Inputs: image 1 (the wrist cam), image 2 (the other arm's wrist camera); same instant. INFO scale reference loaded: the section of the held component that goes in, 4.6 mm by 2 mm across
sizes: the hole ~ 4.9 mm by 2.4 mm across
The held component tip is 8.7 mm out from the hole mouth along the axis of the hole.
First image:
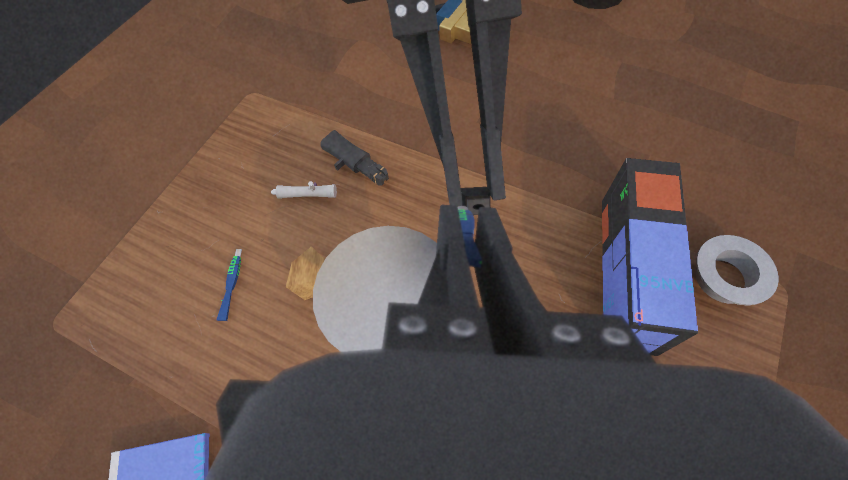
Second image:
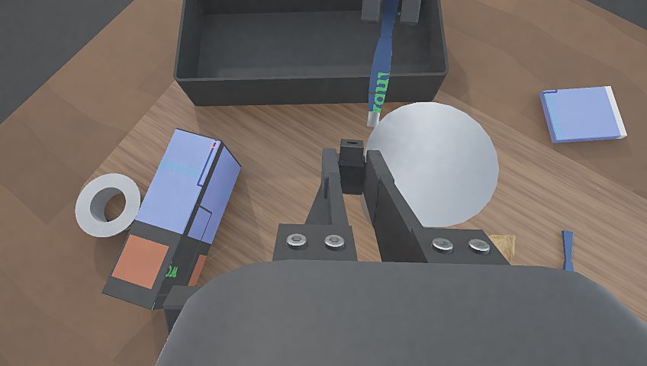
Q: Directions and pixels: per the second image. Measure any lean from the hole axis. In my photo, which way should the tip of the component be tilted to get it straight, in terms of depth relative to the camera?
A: Away from the camera

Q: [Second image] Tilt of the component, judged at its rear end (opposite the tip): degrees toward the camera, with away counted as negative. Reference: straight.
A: -5.2°

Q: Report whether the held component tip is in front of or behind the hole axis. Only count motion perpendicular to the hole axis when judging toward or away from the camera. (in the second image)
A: in front

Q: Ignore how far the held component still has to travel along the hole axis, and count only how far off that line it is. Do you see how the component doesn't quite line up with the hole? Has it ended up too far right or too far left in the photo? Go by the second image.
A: It's ended up too far right.

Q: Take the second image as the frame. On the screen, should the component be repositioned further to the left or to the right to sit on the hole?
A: It should be repositioned further to the left.

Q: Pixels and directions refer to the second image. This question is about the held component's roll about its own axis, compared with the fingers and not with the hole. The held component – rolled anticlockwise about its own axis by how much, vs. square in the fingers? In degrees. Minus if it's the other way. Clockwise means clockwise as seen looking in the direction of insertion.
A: 0.1

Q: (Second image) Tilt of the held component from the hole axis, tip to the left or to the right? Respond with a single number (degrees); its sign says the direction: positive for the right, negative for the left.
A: -2.1

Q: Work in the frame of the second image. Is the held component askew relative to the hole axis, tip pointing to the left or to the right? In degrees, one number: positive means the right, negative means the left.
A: -2.1
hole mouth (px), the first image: [478, 206]
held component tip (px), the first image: [462, 208]
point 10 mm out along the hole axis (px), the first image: [481, 211]
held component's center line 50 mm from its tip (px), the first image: [468, 253]
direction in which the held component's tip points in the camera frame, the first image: [0.04, -0.35, 0.94]
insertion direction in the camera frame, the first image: [0.01, -0.26, 0.96]
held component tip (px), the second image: [372, 126]
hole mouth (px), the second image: [352, 142]
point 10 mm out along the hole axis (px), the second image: [354, 120]
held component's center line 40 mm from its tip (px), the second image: [388, 18]
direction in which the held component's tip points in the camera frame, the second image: [-0.09, 0.89, 0.44]
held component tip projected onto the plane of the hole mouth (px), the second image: [369, 145]
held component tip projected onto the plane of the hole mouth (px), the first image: [461, 204]

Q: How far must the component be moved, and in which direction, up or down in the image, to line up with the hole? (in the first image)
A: 1.2 mm down

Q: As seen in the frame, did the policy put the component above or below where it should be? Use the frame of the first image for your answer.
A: Above
